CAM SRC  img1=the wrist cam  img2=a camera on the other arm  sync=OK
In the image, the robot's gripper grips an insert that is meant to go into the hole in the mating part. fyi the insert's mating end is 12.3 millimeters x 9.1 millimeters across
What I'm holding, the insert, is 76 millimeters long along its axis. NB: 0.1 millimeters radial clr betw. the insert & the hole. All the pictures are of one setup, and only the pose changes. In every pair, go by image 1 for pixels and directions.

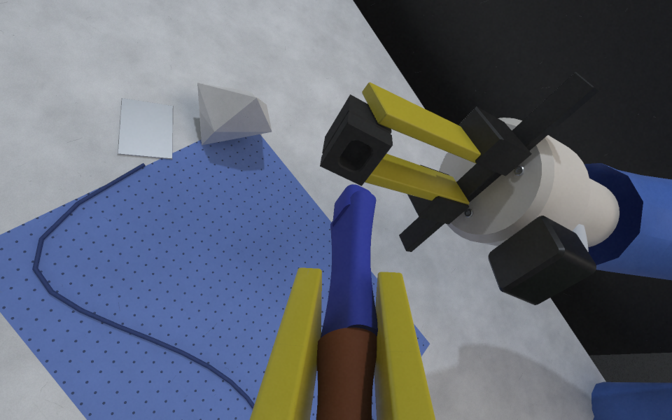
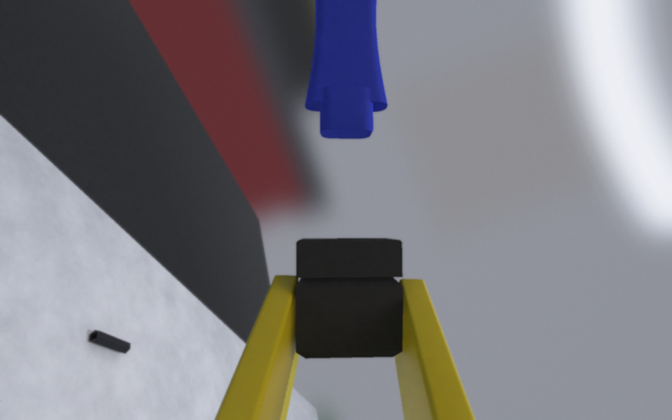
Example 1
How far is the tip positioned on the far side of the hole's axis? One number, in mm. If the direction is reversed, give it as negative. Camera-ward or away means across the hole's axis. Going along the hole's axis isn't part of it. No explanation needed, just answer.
0.0
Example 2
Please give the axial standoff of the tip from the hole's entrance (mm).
24.3

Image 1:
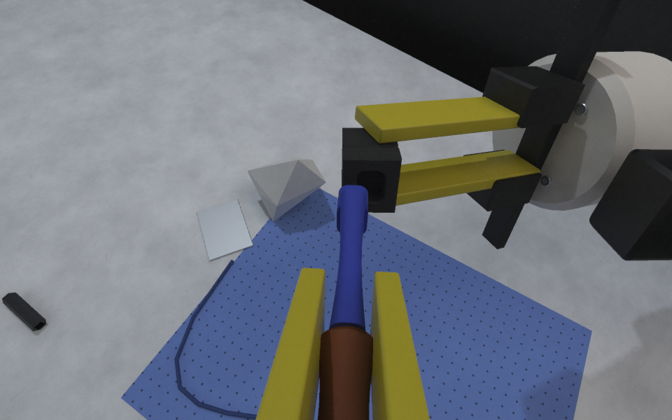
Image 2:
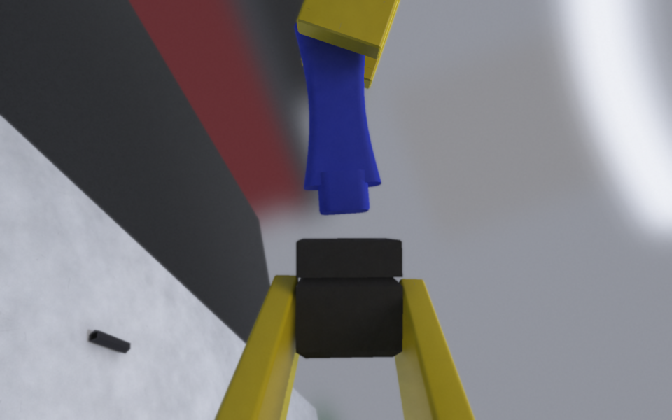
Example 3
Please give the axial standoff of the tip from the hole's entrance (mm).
6.4

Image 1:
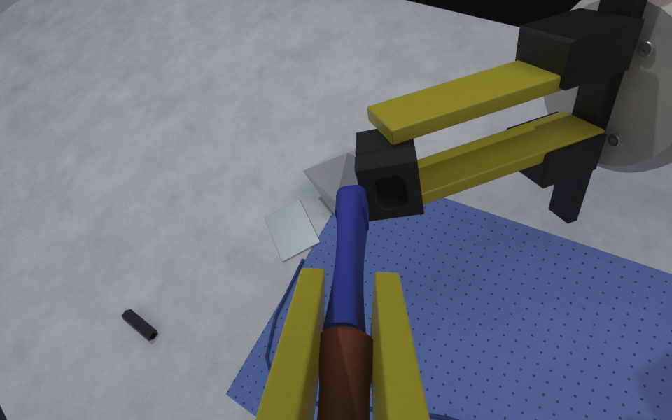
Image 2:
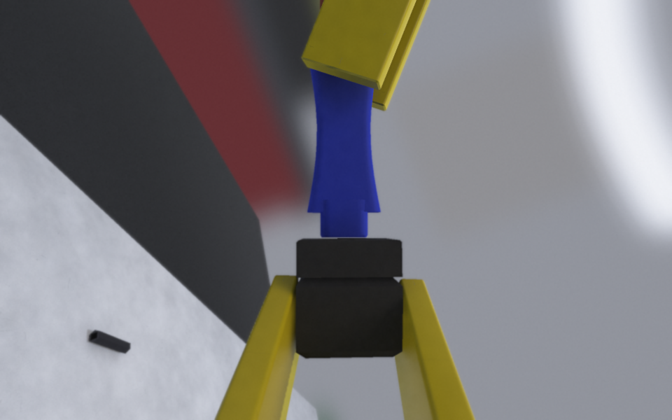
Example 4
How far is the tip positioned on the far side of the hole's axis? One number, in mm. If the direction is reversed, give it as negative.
+2.0
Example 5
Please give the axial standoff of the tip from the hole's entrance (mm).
0.2

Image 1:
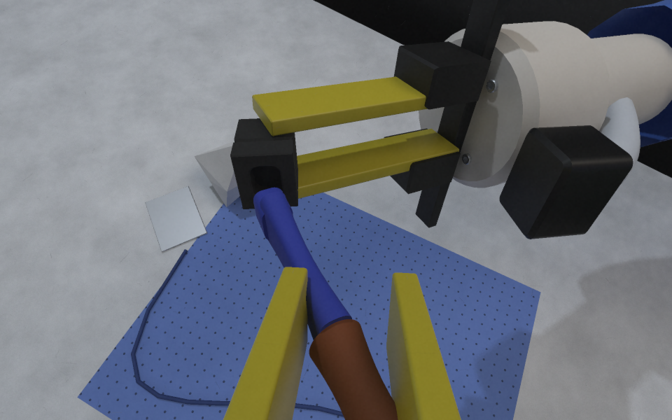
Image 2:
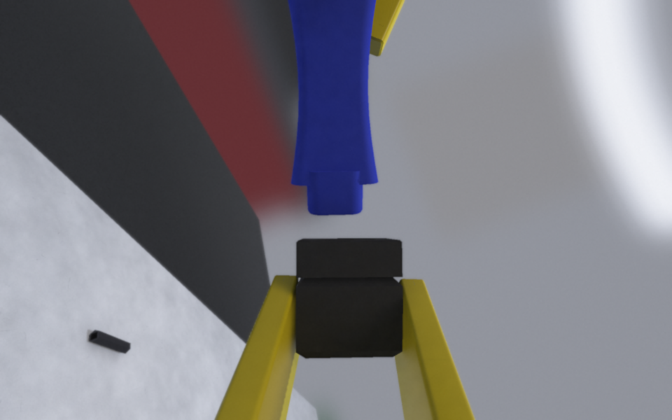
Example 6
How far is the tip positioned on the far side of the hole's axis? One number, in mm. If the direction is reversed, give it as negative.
+2.5
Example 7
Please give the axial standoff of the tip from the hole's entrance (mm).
6.7

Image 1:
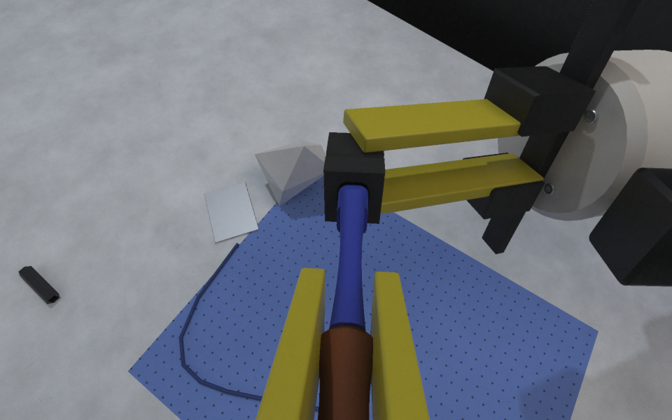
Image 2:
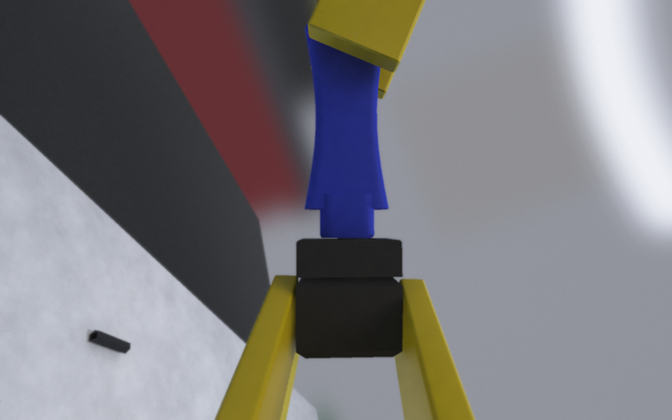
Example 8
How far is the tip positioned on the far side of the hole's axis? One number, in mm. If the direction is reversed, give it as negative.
0.0
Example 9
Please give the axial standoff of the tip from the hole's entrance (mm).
0.3
